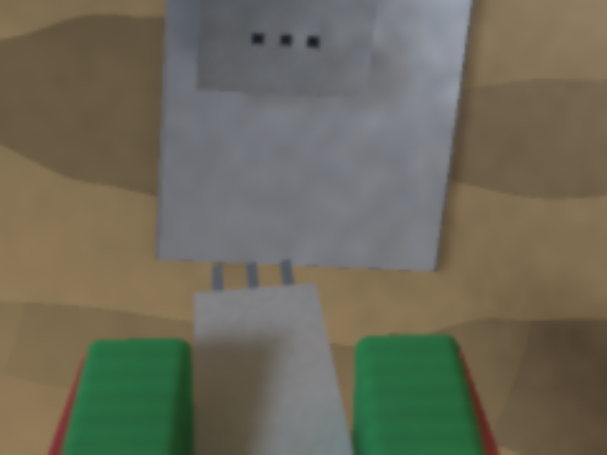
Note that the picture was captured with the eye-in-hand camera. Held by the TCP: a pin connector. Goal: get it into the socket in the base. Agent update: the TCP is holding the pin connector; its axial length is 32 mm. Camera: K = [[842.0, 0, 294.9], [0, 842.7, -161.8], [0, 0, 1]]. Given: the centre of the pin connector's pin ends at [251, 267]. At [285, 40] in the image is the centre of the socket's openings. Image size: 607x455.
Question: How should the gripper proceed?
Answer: Tilt the pin connector's back end 5 deg left and 7 deg away from the camera, pivoting on its tip. Twist it 4 deg clockwise, as seen from its back end. Move the pin connector 4.0 mm right and 12.7 mm towards the camera. Then push it straight in.
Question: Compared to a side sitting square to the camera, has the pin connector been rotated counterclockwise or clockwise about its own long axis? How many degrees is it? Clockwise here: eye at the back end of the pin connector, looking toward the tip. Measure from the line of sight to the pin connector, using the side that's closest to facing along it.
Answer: Clockwise, 5 deg
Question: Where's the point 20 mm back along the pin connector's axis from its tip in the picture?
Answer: [267, 424]
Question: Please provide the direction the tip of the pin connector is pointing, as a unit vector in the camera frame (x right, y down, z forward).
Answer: [-0.12, -0.12, 0.99]
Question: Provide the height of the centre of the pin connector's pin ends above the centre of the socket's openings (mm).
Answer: 24.2 mm
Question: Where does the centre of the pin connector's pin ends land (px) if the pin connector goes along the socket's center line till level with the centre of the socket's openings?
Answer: [254, 130]
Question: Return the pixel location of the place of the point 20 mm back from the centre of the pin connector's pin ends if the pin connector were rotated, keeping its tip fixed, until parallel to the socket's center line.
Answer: [246, 453]
